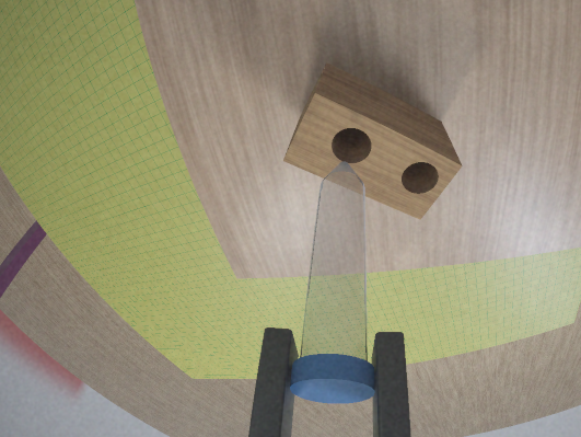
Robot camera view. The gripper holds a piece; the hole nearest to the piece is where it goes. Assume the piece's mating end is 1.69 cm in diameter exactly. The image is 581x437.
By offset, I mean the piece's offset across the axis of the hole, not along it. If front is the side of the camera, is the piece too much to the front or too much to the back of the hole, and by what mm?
Too much to the back, 1.3 mm.
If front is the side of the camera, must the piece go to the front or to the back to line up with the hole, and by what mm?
To the front, 1.3 mm.
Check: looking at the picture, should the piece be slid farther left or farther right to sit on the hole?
Farther right
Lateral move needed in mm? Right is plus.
2.6 mm
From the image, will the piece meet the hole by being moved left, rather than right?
No
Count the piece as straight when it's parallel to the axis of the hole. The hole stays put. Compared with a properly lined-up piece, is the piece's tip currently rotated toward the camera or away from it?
The tip is rotated 5° toward the camera.
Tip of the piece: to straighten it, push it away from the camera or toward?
Away
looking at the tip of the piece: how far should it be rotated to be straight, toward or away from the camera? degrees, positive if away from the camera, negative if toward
+5°
